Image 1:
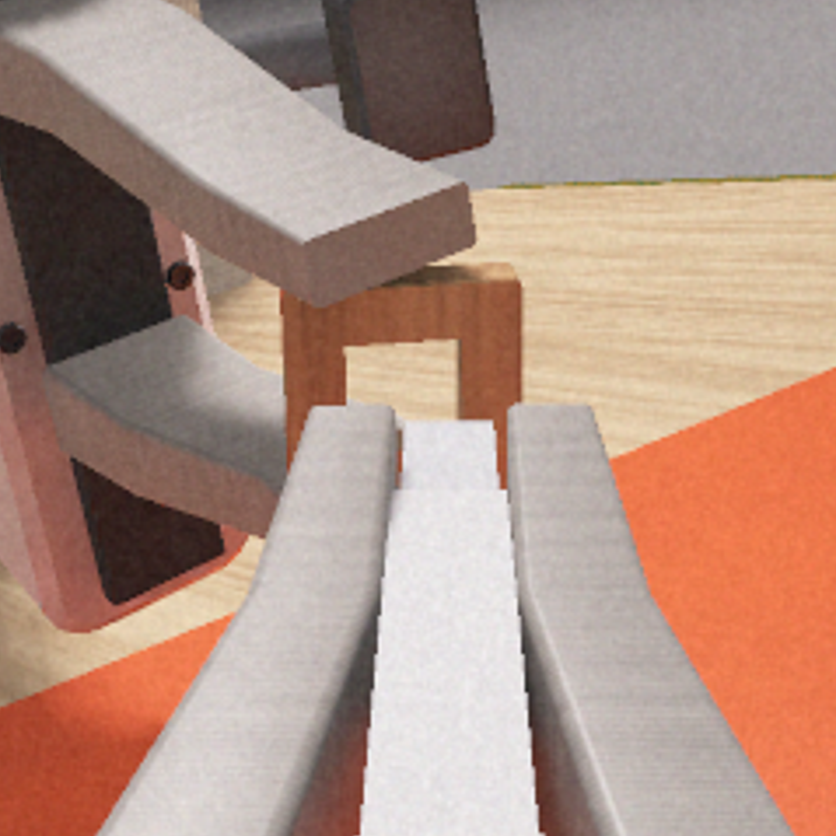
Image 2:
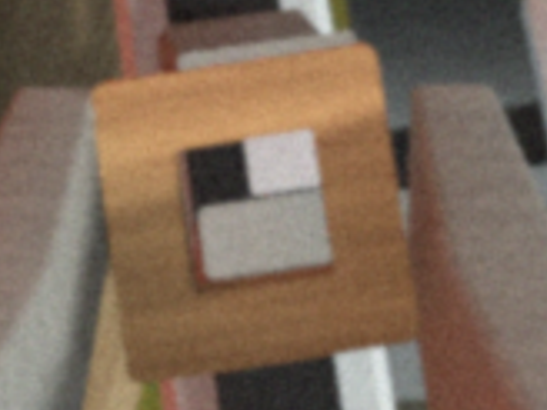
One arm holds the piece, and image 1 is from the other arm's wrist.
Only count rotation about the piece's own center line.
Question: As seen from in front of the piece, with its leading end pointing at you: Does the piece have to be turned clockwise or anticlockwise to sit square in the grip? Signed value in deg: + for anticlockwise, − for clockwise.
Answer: 8
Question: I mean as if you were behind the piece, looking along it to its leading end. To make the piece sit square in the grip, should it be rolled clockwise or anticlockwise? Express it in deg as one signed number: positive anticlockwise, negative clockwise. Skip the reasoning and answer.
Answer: -8
